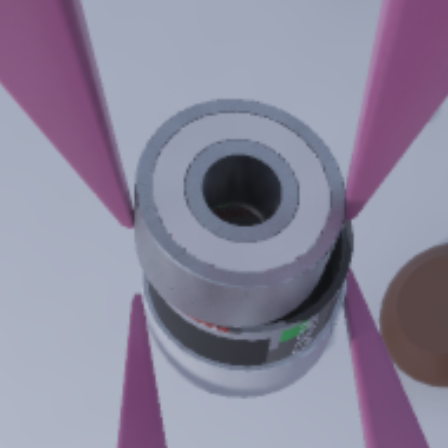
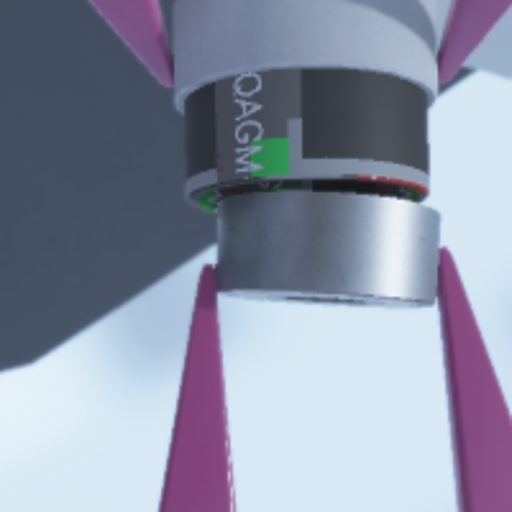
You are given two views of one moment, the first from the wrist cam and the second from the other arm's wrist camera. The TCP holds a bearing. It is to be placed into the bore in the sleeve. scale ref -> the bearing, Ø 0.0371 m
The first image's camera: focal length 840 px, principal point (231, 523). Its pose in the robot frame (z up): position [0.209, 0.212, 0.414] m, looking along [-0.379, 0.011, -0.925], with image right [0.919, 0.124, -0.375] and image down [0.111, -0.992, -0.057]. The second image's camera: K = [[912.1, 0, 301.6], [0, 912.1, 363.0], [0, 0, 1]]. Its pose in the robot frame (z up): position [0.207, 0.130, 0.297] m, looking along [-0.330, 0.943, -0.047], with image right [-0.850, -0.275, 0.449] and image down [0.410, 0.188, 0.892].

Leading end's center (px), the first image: (231, 237)
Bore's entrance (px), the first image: (248, 235)
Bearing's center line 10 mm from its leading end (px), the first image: (238, 206)
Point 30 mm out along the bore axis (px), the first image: (261, 135)
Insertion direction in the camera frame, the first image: [-0.05, 0.19, 0.98]
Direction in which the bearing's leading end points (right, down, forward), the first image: [-0.12, 0.22, 0.97]
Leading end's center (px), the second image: (330, 211)
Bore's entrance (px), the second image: (308, 201)
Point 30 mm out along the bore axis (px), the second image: (311, 378)
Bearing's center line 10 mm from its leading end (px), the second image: (326, 270)
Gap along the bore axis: 1.9 mm
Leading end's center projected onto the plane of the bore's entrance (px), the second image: (329, 199)
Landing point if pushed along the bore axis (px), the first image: (231, 242)

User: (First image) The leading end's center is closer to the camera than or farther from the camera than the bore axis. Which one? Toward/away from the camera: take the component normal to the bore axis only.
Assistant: Closer

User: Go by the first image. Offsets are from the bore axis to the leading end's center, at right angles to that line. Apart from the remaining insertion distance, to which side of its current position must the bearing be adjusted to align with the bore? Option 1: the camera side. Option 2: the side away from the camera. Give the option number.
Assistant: 2

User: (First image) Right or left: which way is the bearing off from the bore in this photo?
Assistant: It's off to the left.

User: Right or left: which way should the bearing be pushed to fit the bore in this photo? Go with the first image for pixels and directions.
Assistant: It should be pushed to the right.

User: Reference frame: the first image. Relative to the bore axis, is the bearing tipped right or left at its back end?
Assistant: Right
